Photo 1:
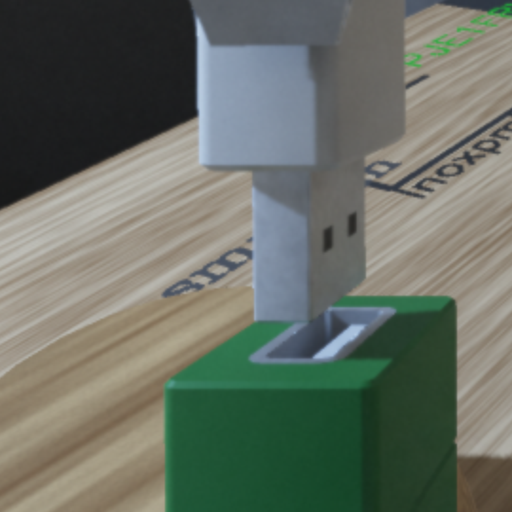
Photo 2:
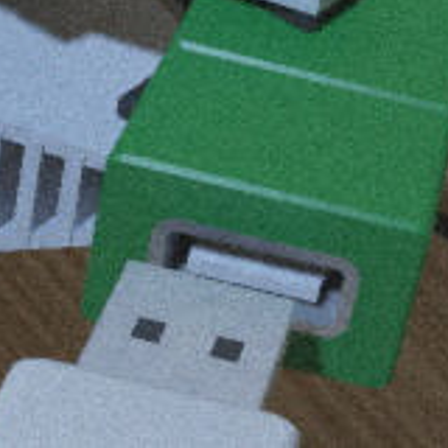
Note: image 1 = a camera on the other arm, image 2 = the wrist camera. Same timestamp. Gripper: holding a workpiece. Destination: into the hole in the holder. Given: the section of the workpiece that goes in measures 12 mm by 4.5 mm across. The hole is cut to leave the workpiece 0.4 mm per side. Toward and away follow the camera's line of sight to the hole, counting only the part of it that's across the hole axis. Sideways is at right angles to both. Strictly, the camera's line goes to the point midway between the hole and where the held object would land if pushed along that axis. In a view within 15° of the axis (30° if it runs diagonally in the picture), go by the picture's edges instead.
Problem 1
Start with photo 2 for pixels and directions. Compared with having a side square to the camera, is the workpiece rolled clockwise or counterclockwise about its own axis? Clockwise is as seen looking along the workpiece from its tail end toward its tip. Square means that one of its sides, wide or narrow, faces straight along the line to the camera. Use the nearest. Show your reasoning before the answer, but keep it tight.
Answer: Across its tip, its midline runs from [124, 281] to [293, 322]
Square to the camera, that would run from [126, 272] to [290, 331]
So it's rolled about 8° counterclockwise
Answer: Counterclockwise
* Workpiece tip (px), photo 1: [313, 300]
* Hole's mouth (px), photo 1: [327, 333]
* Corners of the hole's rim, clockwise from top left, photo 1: [262, 358], [325, 311], [385, 311], [330, 358]
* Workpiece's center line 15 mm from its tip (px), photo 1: [311, 116]
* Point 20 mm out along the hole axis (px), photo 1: [326, 93]
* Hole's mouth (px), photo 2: [251, 278]
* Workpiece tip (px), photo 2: [208, 301]
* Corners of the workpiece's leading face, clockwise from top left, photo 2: [128, 256], [299, 298], [287, 346], [119, 305]
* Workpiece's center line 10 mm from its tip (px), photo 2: [161, 416]
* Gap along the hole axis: 3.3 mm
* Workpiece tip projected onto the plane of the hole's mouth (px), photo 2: [222, 268]
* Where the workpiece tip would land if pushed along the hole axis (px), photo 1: [313, 341]
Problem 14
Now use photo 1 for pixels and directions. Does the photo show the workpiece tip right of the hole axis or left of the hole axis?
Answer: Left
